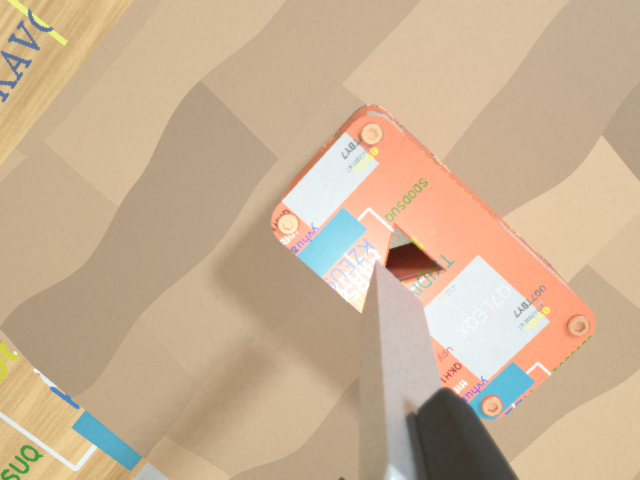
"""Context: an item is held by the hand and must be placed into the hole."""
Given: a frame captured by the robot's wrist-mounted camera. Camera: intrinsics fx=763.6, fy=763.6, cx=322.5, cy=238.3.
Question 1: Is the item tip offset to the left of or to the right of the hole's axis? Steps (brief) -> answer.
Tip at (385, 292), hole at (405, 262)
Gap along the axis ≈ 23.8 mm
Pushed straight in, it lands at (383, 266)
Its miss has a component of 22.9 px to the left
Scale that way ≈ 3.61 px/mm
Offset = 22.9 / 3.61 = 6.3 mm
Answer: Left
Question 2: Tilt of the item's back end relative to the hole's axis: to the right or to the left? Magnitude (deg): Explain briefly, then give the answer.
Tip at (385, 292)
50 mm back along its center line: (393, 375)
If it were straight, that would be at (392, 374)
The difference has a component of 0.8 px to the right
At about 5.43 px/mm, that's 0.8 / 5.43 = 0.1 mm
Its back end leans asin(0.1 / 50) = 0° that way
Answer: 0°
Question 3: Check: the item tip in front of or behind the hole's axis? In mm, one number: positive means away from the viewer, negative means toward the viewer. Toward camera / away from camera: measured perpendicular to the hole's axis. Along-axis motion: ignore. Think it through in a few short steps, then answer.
Tip at (385, 292), hole at (405, 262)
Gap along the axis ≈ 23.8 mm
Pushed straight in, it lands at (383, 266)
Its miss has a component of 1.4 px away from the viewer
Scale that way ≈ 3.47 px/mm
Offset = 1.4 / 3.47 = 0.4 mm
Answer: 0.4
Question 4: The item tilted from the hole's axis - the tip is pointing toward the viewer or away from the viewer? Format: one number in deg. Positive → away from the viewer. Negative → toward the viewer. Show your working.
Tip at (385, 292)
50 mm back along its center line: (393, 375)
If it were straight, that would be at (392, 374)
The difference has a component of 1.6 px away from the viewer
At about 5.05 px/mm, that's 1.6 / 5.05 = 0.3 mm
Its back end leans asin(0.3 / 50) = 0° that way
Answer: 0
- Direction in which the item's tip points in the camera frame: [0.05, -0.24, 0.97]
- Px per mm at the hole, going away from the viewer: 3.5
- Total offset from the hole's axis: 6.4 mm
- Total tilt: 0°
